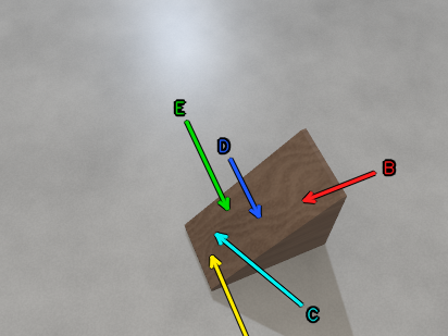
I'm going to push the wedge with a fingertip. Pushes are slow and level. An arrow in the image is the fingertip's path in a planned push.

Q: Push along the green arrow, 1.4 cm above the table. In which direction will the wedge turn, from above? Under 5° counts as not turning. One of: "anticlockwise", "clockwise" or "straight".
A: anticlockwise
